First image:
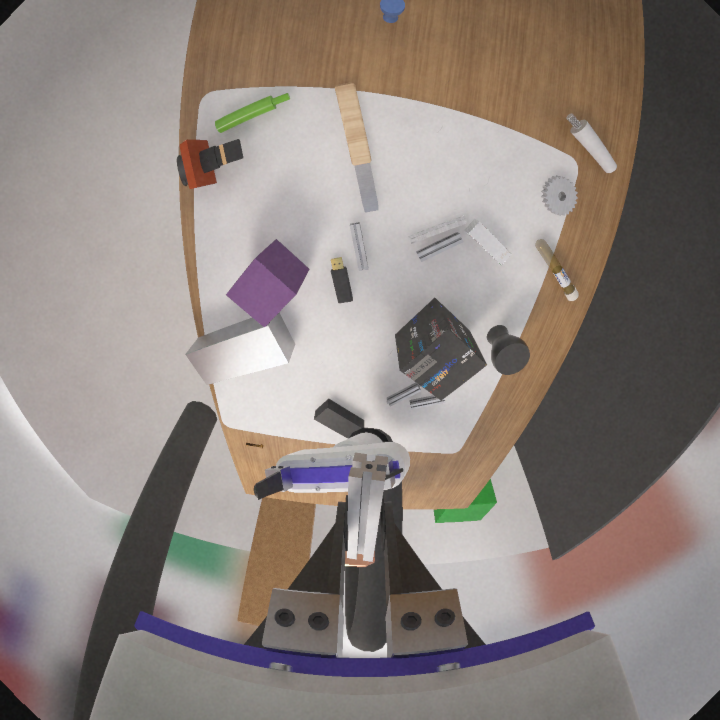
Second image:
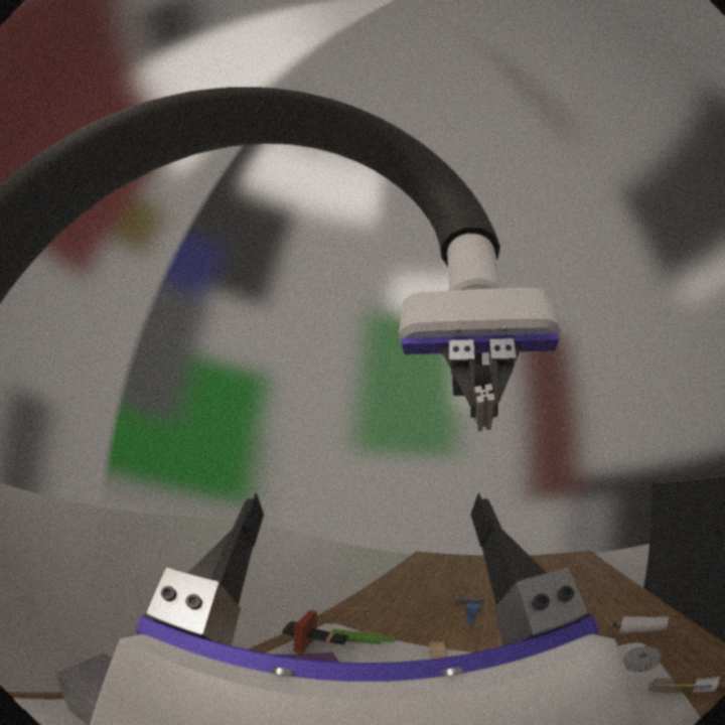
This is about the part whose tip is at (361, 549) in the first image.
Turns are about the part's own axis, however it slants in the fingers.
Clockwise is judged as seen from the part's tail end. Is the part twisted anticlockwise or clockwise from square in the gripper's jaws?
Clockwise
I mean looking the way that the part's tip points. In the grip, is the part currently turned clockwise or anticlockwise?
Clockwise
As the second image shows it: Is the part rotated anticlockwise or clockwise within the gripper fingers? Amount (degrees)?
9° anticlockwise
